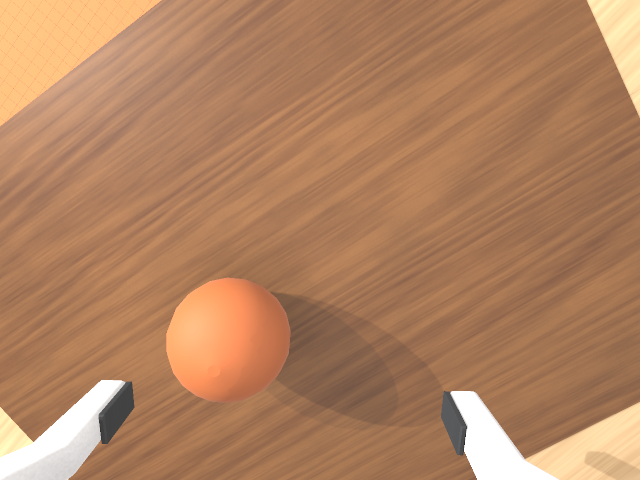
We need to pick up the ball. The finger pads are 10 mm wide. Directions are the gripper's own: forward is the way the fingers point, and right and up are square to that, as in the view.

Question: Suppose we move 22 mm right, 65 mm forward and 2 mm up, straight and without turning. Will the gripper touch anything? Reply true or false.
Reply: false
